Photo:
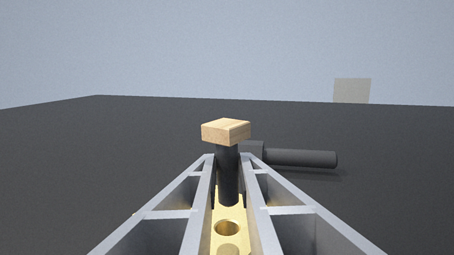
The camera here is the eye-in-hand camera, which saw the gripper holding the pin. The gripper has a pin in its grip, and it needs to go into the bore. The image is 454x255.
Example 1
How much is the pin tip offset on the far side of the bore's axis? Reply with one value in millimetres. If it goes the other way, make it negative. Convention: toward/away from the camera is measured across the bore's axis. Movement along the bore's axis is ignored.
-3
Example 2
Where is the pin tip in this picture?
[228, 203]
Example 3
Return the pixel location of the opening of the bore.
[227, 226]
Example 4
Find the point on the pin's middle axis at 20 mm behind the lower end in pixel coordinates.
[227, 162]
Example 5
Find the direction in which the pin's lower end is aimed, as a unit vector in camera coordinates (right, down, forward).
[0.03, 0.97, 0.25]
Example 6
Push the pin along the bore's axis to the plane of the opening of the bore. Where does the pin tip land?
[229, 231]
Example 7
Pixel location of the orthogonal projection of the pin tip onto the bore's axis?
[226, 199]
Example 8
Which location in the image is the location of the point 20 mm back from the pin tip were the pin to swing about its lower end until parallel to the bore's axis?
[228, 162]
